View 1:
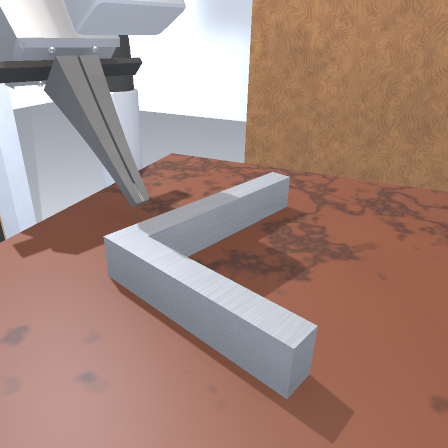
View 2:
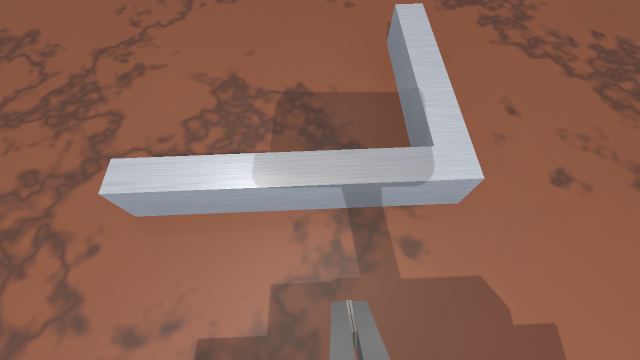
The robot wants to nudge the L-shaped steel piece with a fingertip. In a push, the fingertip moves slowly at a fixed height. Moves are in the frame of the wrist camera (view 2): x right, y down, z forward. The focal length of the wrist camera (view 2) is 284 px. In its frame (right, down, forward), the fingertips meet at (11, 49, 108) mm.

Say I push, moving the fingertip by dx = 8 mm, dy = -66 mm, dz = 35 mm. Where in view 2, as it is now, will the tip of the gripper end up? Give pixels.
(357, 144)

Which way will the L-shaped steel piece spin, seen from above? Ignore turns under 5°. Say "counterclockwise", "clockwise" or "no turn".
no turn

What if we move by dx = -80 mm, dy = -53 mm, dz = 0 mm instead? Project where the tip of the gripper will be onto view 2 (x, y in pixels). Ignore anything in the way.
(136, 167)

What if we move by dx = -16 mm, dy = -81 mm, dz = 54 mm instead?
(310, 123)

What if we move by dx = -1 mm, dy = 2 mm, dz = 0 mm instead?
(346, 312)
